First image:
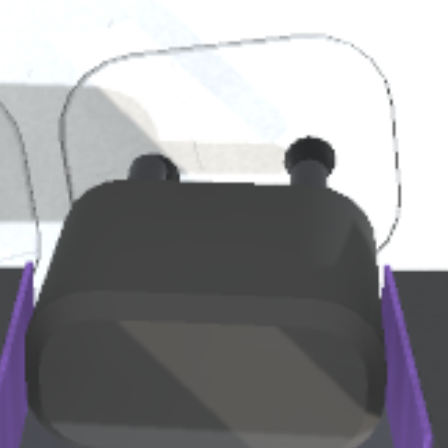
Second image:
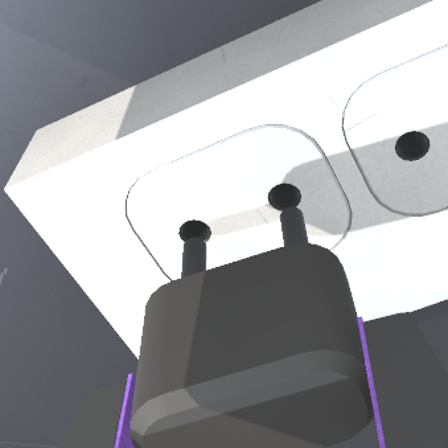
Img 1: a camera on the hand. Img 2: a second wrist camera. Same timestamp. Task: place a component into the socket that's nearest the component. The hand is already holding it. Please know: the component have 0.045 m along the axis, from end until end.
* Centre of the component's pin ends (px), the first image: (228, 171)
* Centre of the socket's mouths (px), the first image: (231, 168)
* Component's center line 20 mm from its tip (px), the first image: (218, 253)
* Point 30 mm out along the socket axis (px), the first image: (235, 288)
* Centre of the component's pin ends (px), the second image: (242, 230)
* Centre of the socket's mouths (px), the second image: (239, 215)
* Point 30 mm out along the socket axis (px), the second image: (235, 331)
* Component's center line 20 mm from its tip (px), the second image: (247, 301)
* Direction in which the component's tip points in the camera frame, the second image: [-0.06, -0.44, 0.89]
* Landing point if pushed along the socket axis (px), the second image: (243, 219)
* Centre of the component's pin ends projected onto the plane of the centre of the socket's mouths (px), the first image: (228, 160)

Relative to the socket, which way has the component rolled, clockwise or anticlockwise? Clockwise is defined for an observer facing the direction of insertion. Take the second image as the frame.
Clockwise

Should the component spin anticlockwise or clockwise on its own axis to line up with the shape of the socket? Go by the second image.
Anticlockwise

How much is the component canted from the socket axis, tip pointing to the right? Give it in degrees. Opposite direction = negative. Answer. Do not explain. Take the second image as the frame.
-3

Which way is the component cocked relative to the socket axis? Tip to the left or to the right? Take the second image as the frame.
Left

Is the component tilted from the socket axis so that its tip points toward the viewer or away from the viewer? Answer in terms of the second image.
Away

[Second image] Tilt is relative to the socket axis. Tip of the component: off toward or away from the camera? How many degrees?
Away, 3°

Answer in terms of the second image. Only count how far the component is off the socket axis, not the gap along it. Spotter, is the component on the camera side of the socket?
No

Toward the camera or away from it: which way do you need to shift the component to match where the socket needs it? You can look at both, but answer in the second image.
Toward
